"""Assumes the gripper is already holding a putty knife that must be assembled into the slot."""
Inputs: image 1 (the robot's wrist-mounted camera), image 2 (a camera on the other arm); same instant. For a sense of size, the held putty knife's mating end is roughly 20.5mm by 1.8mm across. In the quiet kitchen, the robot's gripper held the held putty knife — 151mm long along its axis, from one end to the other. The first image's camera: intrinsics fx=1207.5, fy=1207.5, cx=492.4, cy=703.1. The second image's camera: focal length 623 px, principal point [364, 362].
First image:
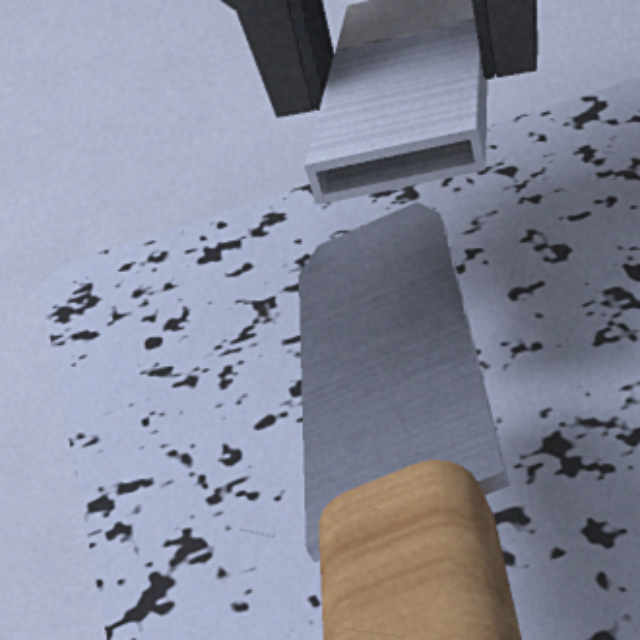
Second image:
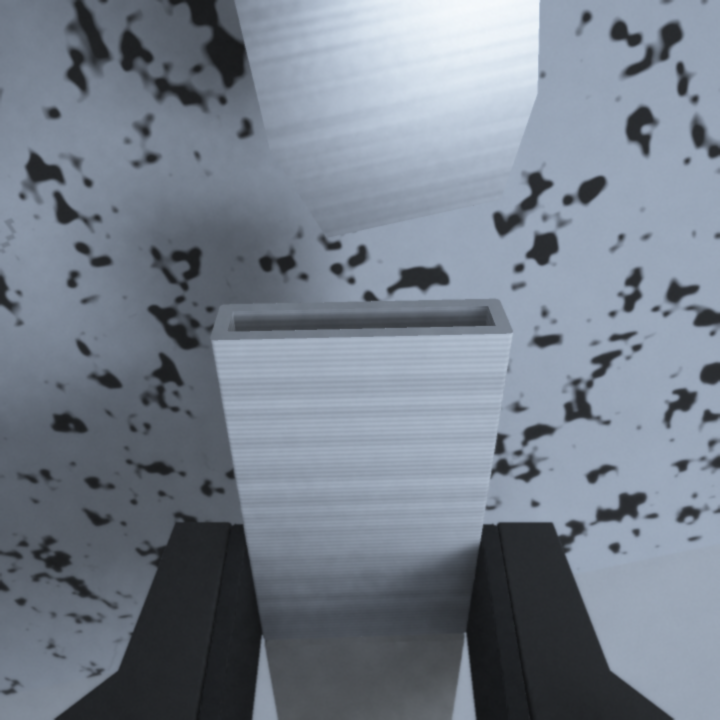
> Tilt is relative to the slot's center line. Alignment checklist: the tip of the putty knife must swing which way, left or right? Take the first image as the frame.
right
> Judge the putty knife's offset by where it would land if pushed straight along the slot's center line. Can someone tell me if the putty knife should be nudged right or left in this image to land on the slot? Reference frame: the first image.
It should be nudged right.
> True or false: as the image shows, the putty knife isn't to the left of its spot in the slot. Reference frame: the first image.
False
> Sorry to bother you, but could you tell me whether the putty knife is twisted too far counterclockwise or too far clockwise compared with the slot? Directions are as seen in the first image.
Counterclockwise
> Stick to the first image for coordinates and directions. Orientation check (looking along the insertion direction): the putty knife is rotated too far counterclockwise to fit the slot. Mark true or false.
True
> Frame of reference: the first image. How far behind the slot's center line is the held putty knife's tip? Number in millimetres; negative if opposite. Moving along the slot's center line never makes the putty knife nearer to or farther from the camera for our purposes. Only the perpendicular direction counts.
+5.6
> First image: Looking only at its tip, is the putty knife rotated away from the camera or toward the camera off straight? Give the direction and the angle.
Away from the camera, 4.8°
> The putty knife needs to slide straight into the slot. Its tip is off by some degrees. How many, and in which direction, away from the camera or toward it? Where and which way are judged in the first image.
4.8 degrees, away from the camera.
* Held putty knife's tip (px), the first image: [368, 226]
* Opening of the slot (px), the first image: [395, 167]
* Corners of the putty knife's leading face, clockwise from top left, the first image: [317, 245], [416, 201], [419, 207], [320, 251]
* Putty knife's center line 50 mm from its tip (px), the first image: [393, 413]
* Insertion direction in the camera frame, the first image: [0.01, -0.73, 0.68]
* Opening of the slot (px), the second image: [361, 318]
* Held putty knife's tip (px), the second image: [413, 216]
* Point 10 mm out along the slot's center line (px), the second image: [360, 203]
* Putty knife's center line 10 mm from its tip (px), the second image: [399, 89]
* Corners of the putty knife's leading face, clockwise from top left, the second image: [325, 233], [497, 195], [501, 199], [326, 238]
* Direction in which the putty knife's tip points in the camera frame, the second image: [0.15, 0.79, 0.60]
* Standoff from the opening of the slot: 7.2 mm
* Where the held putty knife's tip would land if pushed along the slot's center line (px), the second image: [410, 293]
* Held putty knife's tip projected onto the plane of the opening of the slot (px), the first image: [372, 203]
